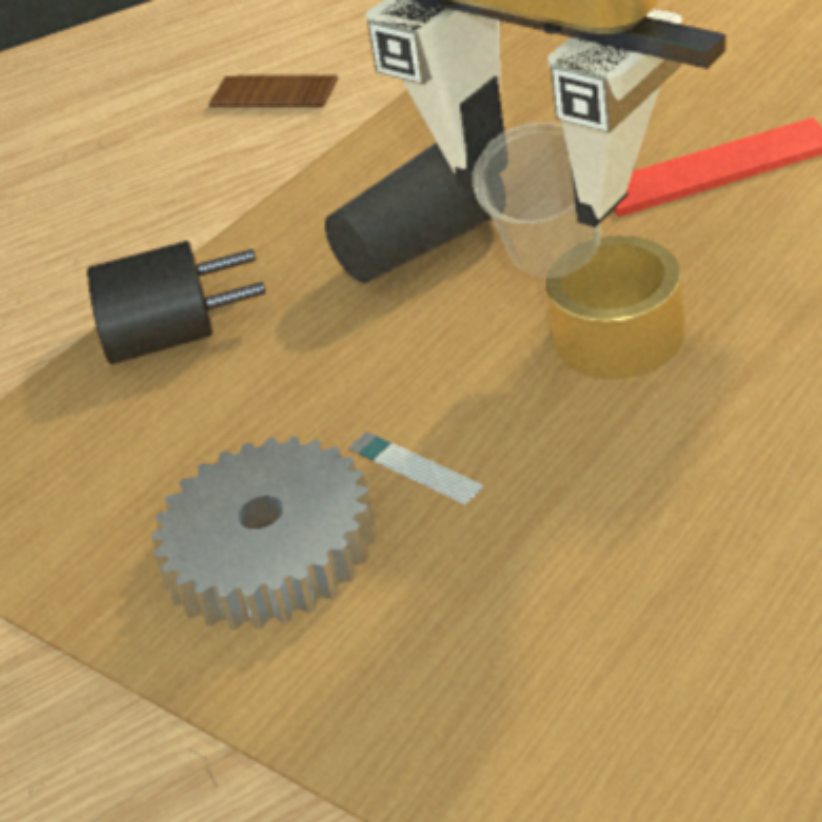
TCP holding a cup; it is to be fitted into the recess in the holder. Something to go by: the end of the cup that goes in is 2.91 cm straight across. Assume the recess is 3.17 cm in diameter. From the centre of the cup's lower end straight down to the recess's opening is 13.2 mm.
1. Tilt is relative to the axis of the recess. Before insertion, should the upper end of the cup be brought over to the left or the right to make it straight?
right

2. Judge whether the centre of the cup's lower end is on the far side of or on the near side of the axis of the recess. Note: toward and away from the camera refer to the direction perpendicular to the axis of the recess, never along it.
Far side

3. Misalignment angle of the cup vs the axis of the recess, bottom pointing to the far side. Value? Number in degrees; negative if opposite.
19

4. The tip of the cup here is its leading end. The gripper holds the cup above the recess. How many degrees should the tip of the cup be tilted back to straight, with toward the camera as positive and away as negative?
+19°
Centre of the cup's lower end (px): (554, 237)
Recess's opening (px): (613, 275)
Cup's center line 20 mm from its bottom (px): (542, 199)
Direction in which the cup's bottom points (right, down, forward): [0.10, 0.62, 0.78]
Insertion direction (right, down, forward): [0.06, 0.85, 0.53]
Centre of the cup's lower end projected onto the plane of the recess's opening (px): (558, 271)
